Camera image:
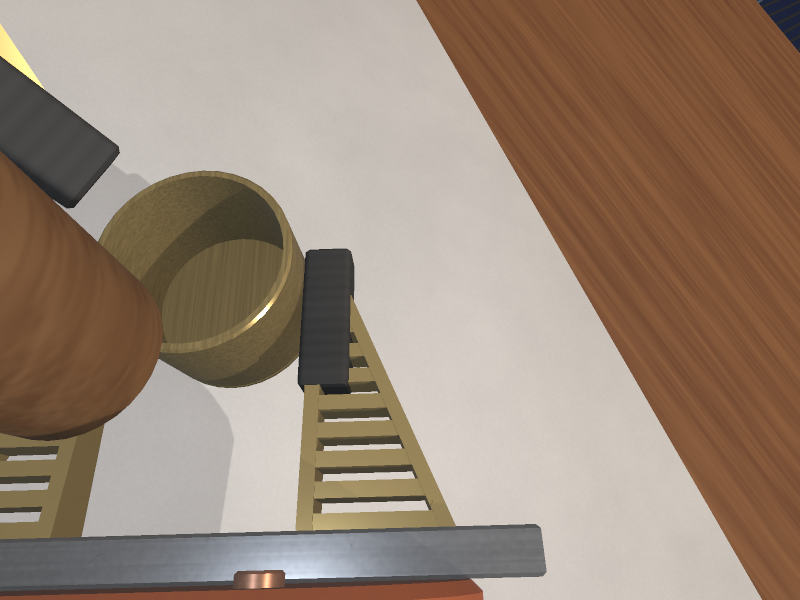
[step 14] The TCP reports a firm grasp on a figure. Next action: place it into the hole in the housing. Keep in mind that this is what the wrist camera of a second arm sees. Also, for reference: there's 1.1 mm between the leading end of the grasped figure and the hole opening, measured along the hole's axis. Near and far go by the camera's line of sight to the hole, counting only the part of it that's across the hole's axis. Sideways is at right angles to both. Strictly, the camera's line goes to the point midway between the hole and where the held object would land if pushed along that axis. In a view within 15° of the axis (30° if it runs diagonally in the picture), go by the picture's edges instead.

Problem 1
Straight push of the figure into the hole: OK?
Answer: No. Swing the figure's tail end 2 degrees toward the bottom of the picture, pivoting on its leading end. Move the figure 20.4 mm toward the top of the picture and 3.5 mm toward the viewer. Then slide it straight in.
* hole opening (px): [191, 254]
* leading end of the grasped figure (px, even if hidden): [70, 347]
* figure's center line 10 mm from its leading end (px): [25, 323]
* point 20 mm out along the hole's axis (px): [123, 178]
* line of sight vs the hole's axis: 34 degrees
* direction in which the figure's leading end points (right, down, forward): [-0.01, 0.38, 0.93]
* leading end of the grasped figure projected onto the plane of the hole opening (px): [75, 349]
